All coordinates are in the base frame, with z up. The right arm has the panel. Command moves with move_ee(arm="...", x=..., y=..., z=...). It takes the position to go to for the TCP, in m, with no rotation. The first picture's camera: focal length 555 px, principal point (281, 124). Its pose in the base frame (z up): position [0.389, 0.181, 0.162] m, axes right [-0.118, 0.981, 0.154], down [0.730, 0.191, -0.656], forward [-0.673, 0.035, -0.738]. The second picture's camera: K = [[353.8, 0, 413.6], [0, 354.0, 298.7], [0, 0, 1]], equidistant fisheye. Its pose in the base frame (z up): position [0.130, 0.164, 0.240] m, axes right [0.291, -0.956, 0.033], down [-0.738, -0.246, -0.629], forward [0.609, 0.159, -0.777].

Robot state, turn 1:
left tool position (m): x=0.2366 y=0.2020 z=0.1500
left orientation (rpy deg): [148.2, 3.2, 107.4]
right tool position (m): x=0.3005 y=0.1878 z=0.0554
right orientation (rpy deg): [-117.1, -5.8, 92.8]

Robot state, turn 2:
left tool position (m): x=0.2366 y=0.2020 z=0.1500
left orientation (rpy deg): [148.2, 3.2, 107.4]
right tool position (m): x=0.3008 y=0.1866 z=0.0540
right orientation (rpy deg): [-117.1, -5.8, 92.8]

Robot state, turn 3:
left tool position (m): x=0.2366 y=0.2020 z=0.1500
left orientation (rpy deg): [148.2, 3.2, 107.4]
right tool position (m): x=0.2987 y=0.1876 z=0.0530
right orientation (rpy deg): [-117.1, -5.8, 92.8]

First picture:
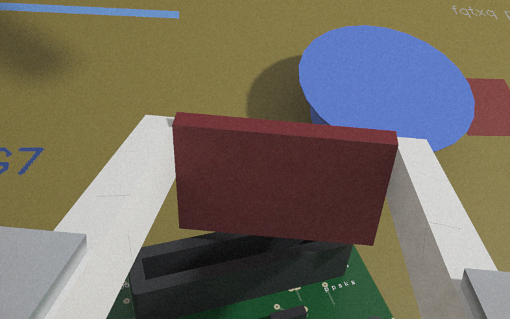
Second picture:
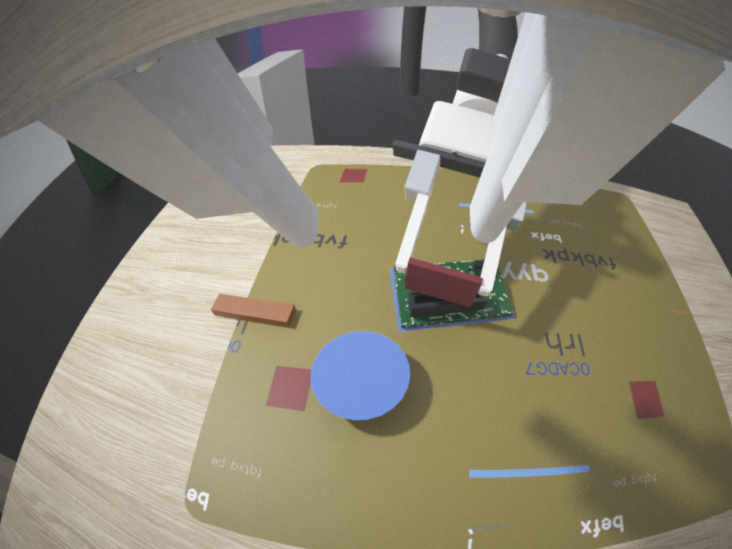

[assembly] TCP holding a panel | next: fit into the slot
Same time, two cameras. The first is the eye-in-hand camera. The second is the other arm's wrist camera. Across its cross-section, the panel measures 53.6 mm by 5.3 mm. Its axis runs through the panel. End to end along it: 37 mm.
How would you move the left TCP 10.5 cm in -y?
move_ee(arm="left", x=0.2366, y=0.0970, z=0.1500)
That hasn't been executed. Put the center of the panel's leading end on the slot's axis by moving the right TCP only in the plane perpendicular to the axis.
move_ee(arm="right", x=0.3026, y=0.1793, z=0.0530)
